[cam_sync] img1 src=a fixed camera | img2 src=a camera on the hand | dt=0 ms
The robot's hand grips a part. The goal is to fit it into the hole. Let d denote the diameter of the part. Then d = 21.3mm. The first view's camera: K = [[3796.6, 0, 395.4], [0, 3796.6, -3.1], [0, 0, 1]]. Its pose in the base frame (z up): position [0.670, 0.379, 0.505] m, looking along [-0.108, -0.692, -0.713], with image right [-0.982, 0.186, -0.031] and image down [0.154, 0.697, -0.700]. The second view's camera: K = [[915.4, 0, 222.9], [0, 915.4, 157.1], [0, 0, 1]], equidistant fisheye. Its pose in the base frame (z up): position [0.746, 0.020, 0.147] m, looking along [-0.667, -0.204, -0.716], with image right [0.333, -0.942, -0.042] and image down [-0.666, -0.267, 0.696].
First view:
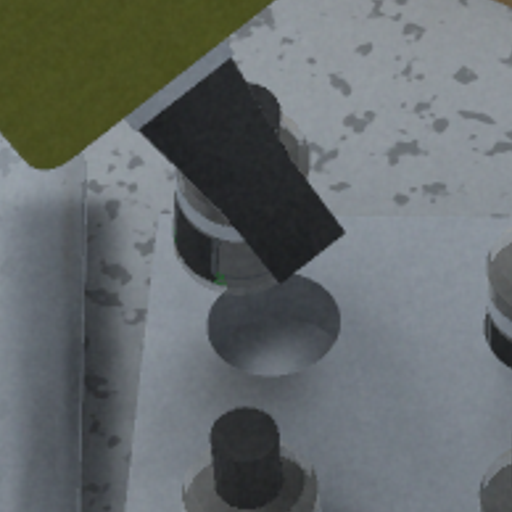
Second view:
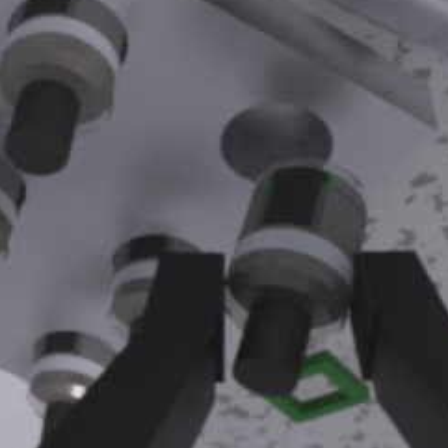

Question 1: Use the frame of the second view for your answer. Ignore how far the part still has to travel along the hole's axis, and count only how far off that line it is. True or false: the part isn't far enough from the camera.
True
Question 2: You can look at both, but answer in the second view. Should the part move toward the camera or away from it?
away
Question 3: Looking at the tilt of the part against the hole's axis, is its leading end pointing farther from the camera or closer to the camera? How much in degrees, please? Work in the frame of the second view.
farther, 1.0 degrees
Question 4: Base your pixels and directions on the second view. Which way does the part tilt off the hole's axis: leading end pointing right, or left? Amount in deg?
right, 12.0 degrees
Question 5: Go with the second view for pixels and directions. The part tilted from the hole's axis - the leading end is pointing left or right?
right
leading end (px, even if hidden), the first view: [237, 244]
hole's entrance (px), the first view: [273, 323]
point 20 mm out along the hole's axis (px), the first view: [267, 245]
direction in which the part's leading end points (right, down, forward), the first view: [-0.07, 0.56, 0.83]
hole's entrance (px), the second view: [276, 145]
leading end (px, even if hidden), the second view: [313, 192]
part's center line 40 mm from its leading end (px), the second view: [266, 370]
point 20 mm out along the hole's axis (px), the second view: [276, 221]
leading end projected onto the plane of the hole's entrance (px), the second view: [311, 138]
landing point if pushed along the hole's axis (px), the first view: [242, 301]
